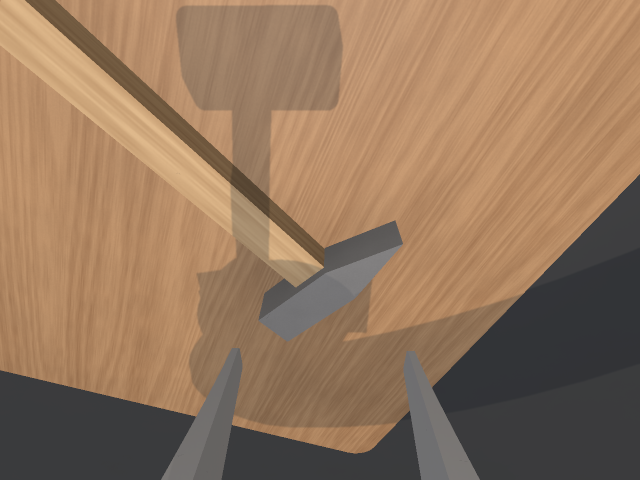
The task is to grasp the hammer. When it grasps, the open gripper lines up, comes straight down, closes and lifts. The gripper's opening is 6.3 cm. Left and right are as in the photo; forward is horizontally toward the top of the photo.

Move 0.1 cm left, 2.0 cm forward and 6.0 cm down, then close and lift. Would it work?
No

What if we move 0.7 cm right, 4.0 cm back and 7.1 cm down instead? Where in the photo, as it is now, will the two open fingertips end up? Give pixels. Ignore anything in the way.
(283, 305) and (385, 306)

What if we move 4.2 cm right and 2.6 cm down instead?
(346, 310) and (488, 312)

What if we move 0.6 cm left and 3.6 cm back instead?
(238, 410) and (381, 413)

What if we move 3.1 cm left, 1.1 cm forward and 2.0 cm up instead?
(126, 384) and (322, 387)

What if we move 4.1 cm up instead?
(211, 475) and (432, 479)

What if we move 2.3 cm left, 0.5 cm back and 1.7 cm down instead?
(197, 331) and (342, 333)

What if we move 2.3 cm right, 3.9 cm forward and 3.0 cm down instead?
(303, 230) and (463, 232)

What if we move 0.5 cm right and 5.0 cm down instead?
(270, 275) and (395, 277)
